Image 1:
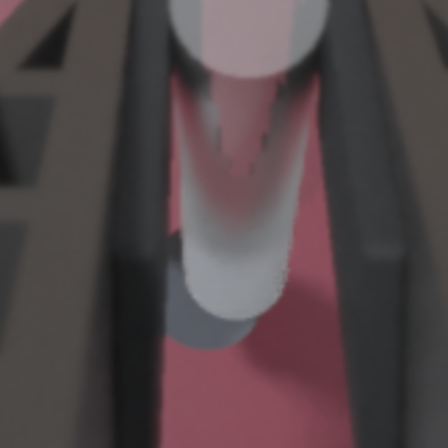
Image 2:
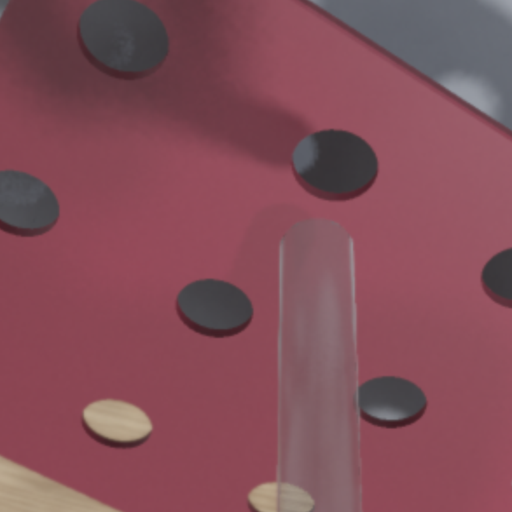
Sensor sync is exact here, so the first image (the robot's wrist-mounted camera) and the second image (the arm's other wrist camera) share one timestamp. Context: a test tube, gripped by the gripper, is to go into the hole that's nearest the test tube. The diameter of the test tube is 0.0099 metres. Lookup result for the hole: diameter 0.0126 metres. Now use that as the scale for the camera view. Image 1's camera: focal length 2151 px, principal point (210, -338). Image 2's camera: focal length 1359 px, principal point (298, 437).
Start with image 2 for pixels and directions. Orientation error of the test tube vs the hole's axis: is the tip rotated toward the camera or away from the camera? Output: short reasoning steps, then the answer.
If it were straight, the test tube would be seen about 39° from end-on
It's seen about 45° from end-on
Its rear end leans 45 - 39 = 6° away from the camera, so its tip points toward the camera
Answer: Toward
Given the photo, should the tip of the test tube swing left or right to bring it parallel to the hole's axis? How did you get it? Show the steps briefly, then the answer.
Tip at (316, 242)
30 mm back along its center line: (318, 417)
If it were straight, that would be at (295, 399)
The difference has a component of 25.5 px right
At about 8.26 px/mm, that's 25.5 / 8.26 = 3.1 mm
Its rear end leans asin(3.1 / 30) = 6° that way, so its tip points left
Answer: Right
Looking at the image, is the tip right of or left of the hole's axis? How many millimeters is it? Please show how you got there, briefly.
Tip at (316, 242), hole at (334, 166)
Gap along the axis ≈ 17.7 mm
Pushed straight in, it lands at (327, 164)
Its miss has a component of 7.8 px left
Scale that way ≈ 6.95 px/mm
Offset = 7.8 / 6.95 = 1.1 mm
Answer: Left, 1.1 mm
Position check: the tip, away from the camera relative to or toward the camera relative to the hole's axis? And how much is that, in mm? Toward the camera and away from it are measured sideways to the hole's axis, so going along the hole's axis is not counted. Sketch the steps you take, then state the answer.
Tip at (316, 242), hole at (334, 166)
Gap along the axis ≈ 17.7 mm
Pushed straight in, it lands at (327, 164)
Its miss has a component of 0.6 px toward the camera
Scale that way ≈ 5.72 px/mm
Offset = 0.6 / 5.72 = 0.1 mm
Answer: Toward, 0.1 mm
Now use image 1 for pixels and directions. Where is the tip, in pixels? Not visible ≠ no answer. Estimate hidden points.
(235, 268)
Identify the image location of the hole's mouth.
(206, 285)
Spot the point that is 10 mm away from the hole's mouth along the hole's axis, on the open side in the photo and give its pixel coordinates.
(216, 274)
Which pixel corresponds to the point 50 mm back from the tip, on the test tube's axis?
(242, 118)
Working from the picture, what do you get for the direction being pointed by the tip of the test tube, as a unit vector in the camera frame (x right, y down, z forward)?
[0.00, 0.47, 0.88]
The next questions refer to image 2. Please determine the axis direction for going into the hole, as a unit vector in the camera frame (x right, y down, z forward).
[0.09, -0.73, 0.68]
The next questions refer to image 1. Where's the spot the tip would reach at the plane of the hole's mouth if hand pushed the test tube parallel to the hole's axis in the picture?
(217, 287)
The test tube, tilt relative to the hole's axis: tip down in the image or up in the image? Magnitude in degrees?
Down, 6 degrees
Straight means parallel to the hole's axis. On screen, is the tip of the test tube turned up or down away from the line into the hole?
down
